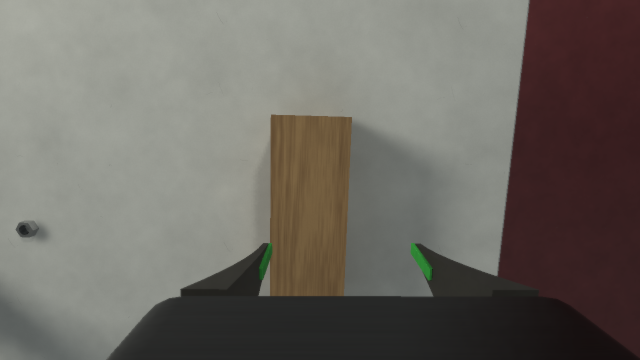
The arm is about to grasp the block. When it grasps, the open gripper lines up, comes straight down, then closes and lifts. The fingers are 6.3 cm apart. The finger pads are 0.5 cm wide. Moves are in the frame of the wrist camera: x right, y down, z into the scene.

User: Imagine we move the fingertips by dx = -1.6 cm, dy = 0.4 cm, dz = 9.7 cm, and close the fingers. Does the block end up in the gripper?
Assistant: Yes

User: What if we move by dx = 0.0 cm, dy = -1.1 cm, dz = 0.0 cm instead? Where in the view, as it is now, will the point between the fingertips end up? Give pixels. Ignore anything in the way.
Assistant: (341, 223)

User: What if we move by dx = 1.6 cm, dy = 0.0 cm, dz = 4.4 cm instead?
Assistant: (364, 233)
